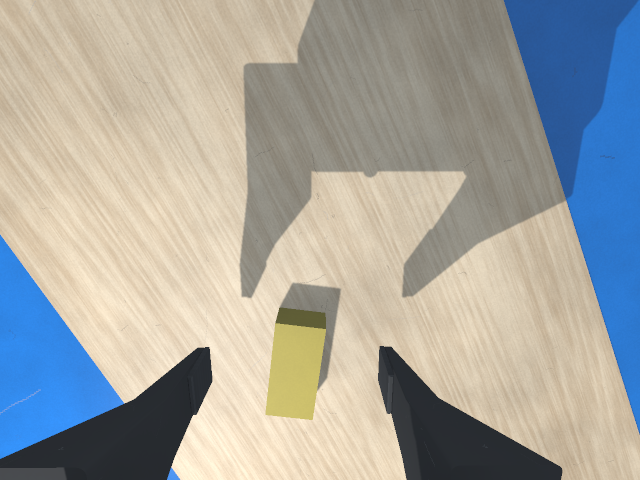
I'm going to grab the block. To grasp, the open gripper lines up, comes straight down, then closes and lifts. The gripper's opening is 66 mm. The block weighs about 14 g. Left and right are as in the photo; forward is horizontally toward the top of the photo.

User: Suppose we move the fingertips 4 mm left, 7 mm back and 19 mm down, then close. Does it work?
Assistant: Yes.
